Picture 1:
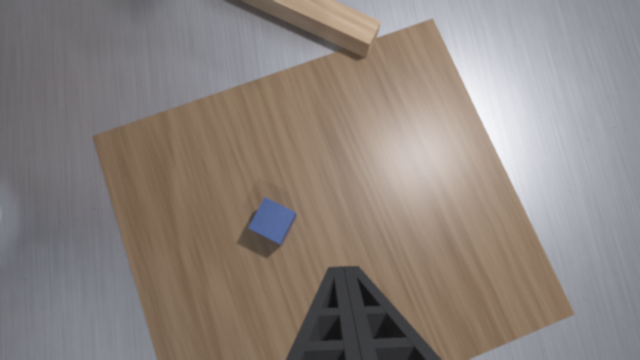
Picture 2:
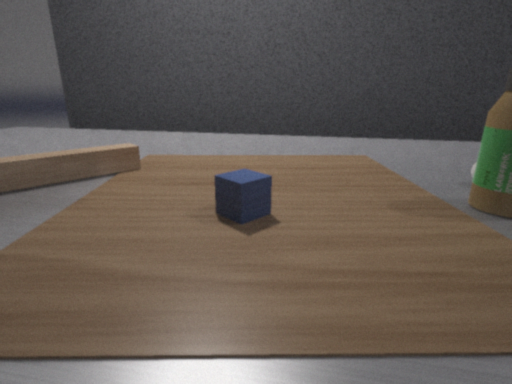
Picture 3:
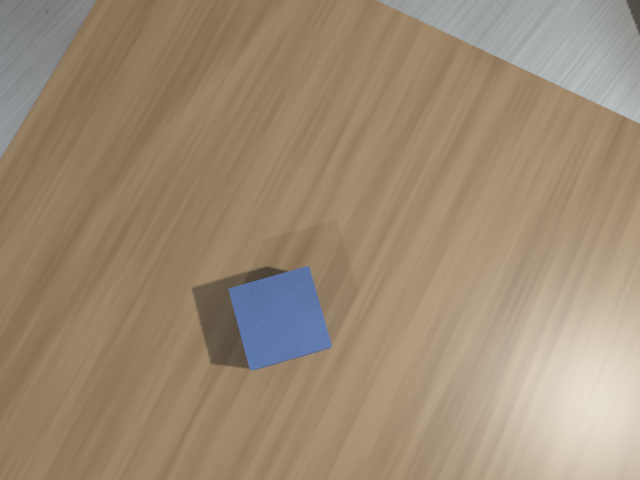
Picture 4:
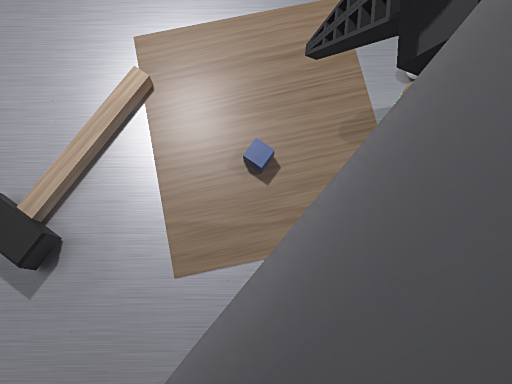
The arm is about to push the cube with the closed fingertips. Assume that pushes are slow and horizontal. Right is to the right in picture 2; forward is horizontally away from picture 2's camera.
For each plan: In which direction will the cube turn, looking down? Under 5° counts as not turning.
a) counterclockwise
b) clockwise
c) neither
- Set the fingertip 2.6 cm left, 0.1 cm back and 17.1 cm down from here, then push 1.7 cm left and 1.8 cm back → c
